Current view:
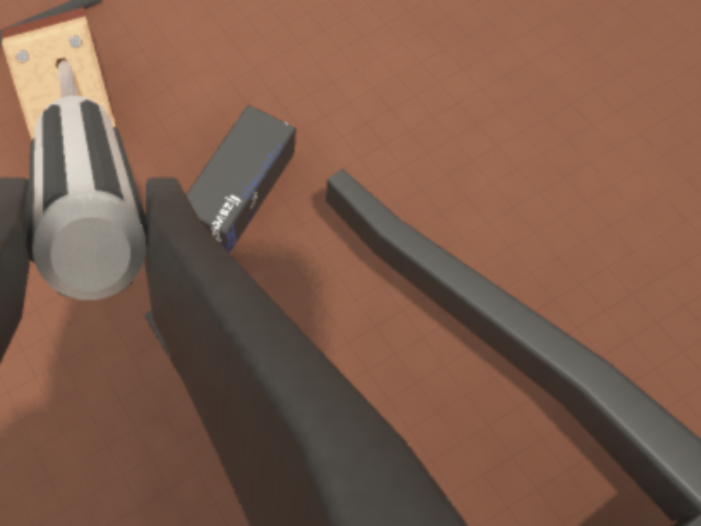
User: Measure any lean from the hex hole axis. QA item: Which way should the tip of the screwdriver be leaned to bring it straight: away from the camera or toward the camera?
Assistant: The tip should be leaned 6° toward the camera.
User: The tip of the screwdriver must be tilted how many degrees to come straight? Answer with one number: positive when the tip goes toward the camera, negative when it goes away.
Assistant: +6°
